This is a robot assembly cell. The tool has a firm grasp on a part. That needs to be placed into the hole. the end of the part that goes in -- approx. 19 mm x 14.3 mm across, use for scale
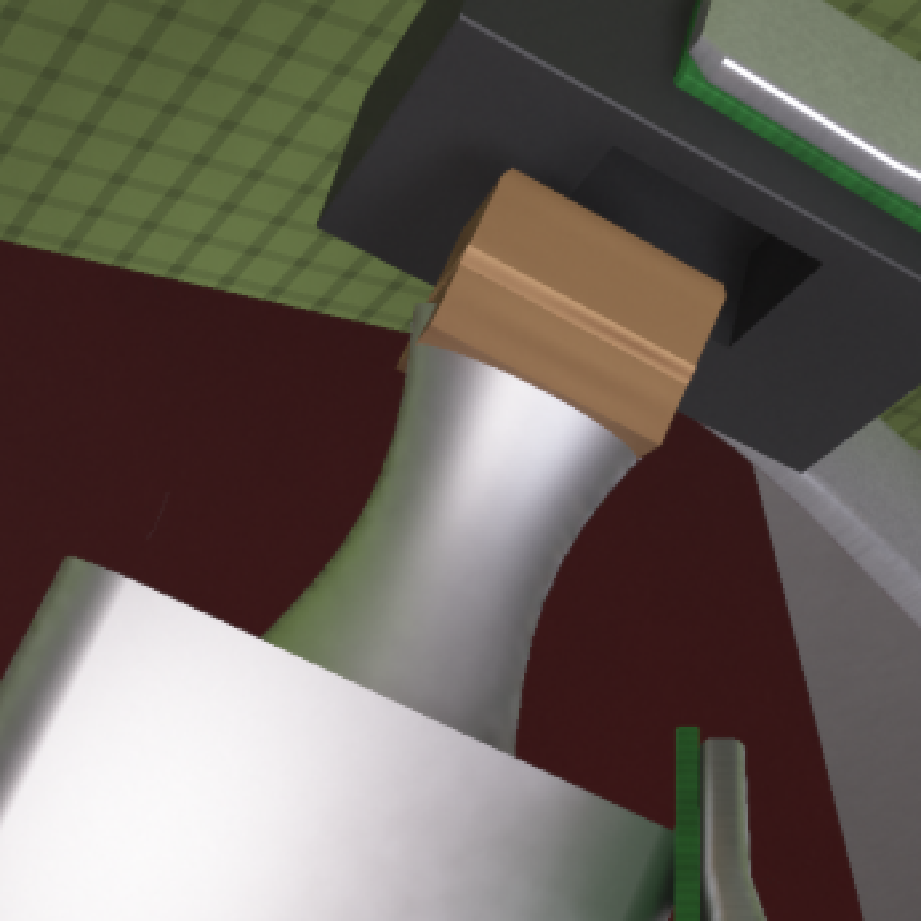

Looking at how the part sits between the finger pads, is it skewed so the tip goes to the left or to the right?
right

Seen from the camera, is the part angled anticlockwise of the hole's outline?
Yes

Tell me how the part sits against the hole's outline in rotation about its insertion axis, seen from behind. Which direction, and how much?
Counterclockwise, 6 degrees

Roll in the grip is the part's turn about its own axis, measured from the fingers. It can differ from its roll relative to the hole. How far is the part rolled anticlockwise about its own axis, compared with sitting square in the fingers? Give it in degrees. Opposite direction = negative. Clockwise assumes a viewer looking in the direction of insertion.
-20

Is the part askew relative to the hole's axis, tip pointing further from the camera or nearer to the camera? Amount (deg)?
nearer, 17°

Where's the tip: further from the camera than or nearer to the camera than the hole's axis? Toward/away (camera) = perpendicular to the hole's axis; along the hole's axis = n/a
nearer

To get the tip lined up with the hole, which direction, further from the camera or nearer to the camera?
further

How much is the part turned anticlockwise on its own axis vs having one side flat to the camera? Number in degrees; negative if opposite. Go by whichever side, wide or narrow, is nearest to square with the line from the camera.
-8

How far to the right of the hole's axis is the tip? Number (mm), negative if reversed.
-6.1

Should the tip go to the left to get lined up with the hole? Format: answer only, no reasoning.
no

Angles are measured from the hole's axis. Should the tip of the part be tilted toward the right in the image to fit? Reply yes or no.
no

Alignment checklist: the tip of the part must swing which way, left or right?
left
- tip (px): (595, 252)
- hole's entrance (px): (674, 253)
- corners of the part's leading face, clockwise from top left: (513, 168), (723, 284), (668, 327), (473, 221)
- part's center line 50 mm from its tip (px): (323, 839)
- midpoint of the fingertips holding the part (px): (302, 791)
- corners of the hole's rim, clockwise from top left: (613, 145), (823, 263), (728, 348), (529, 242)
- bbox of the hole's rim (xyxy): [529, 145, 823, 348]
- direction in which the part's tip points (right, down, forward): [0.38, -0.90, 0.23]
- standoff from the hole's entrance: 4.3 mm
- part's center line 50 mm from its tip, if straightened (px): (436, 828)
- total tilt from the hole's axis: 19°
